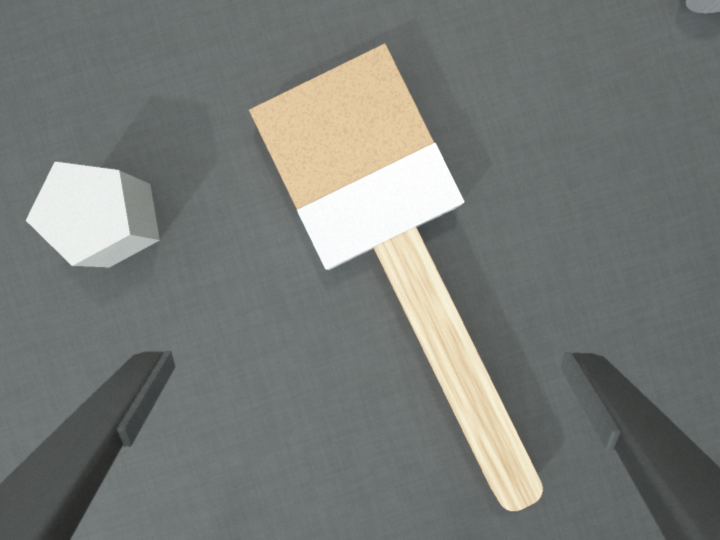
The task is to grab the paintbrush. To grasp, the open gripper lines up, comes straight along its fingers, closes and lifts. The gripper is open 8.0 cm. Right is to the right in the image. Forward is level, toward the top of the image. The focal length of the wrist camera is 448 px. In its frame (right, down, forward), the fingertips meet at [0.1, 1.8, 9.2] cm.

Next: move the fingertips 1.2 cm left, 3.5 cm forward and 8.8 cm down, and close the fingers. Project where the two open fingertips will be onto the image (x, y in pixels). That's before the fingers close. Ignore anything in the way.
[239, 233] and [437, 233]

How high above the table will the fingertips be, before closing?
0.8 cm

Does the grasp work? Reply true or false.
true

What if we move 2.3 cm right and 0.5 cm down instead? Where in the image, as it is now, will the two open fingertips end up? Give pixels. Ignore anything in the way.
[289, 354] and [659, 355]

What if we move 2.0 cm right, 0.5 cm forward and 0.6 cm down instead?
[275, 331] and [642, 332]

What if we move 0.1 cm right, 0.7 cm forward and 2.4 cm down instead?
[218, 314] and [526, 314]

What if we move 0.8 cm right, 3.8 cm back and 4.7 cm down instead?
[262, 454] and [520, 455]

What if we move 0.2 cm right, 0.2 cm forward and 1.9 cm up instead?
[138, 367] and [628, 369]

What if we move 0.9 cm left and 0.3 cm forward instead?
[129, 342] and [515, 343]

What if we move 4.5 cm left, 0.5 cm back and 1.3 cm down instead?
[6, 370] and [343, 372]

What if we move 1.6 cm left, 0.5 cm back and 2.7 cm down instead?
[157, 360] and [456, 361]
